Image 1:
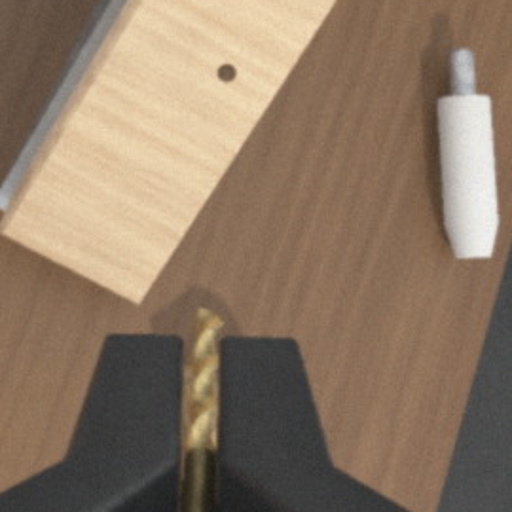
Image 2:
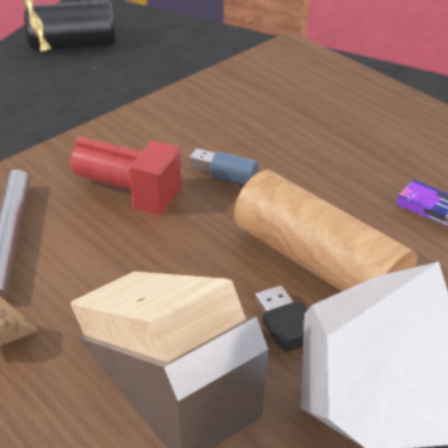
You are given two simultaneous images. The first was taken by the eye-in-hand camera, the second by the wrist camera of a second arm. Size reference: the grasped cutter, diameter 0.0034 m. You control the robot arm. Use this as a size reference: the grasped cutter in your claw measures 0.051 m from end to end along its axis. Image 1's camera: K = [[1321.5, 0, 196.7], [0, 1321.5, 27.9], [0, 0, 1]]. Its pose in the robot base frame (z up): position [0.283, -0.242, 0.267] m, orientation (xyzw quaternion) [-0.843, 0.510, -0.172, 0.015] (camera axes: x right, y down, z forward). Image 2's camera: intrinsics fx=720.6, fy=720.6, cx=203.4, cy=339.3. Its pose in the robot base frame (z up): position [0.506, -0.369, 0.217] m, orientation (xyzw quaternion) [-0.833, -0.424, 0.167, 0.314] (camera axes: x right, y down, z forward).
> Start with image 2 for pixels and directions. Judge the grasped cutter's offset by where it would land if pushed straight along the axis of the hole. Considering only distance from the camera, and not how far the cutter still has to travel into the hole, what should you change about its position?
Move it closer to the camera
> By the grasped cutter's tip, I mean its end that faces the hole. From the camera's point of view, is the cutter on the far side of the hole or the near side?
The far side
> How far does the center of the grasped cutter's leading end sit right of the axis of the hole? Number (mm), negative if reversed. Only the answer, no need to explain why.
2.1
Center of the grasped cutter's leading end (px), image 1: [208, 316]
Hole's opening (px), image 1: [226, 73]
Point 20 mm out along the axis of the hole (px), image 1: [227, 115]
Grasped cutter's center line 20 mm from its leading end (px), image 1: [203, 413]
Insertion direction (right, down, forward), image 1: [0.02, -0.32, 0.95]
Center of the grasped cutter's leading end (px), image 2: [45, 49]
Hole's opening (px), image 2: [140, 299]
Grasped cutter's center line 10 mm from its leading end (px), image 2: [33, 16]
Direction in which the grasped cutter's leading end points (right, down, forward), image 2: [0.32, 0.90, 0.30]
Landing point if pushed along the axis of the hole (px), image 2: [145, 296]
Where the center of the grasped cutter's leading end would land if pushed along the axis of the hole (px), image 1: [212, 69]
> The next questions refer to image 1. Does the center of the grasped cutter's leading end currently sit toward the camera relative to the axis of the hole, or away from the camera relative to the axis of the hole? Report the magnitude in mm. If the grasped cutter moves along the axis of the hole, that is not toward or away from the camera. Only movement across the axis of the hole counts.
0.6 mm toward
